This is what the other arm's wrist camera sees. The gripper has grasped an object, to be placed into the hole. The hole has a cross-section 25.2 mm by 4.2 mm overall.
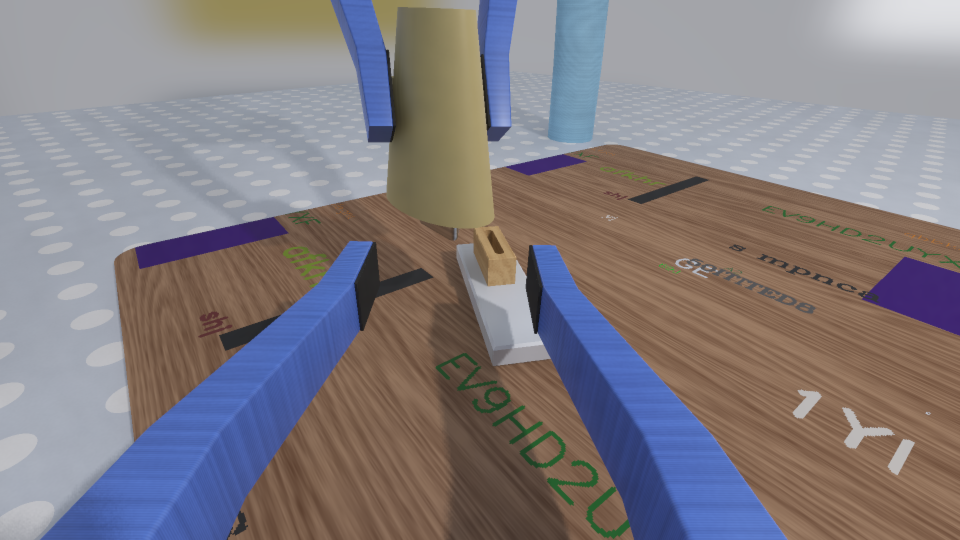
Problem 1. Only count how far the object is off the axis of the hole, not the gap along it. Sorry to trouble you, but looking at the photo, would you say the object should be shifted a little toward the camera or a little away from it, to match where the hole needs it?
away
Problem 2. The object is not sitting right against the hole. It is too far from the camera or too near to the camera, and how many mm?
Too near to the camera, by 10.8 mm.
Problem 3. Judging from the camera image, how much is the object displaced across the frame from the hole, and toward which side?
24.3 mm toward the left
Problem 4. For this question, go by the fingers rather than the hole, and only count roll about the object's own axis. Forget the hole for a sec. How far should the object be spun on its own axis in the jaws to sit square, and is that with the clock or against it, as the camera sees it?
24.4 degrees with the clock
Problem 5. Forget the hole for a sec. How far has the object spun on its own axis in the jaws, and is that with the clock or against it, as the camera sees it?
24.4 degrees against the clock
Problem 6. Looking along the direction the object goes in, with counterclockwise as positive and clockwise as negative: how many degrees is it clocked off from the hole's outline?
28.9°
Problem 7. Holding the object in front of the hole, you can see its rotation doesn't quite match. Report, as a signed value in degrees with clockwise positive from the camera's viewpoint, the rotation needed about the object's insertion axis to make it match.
+28.9 degrees
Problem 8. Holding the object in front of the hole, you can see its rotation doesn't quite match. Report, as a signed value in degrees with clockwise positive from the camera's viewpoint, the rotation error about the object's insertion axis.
-28.9 degrees
